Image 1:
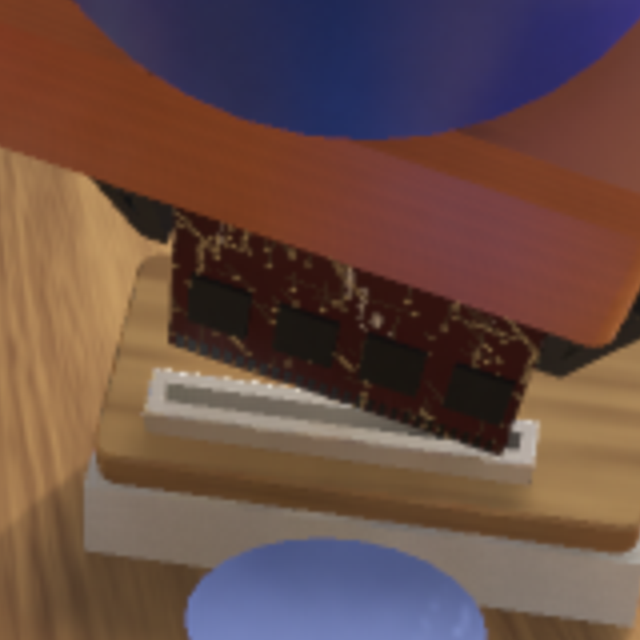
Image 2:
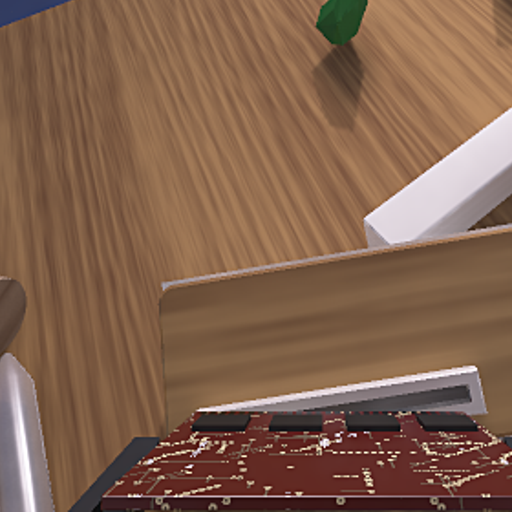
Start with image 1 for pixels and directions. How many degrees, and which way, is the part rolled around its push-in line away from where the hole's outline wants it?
9° clockwise.
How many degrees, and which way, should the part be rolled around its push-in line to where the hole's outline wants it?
9° counterclockwise.
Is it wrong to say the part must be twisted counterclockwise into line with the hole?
No
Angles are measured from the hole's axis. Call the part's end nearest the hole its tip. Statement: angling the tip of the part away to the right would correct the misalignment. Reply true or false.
true
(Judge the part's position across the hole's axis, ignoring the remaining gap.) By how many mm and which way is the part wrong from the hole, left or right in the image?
0.9 mm left
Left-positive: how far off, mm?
0.9 mm
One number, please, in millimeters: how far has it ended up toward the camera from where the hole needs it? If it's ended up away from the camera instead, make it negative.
-0.8 mm
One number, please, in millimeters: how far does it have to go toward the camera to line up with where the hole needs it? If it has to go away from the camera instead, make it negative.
+0.8 mm
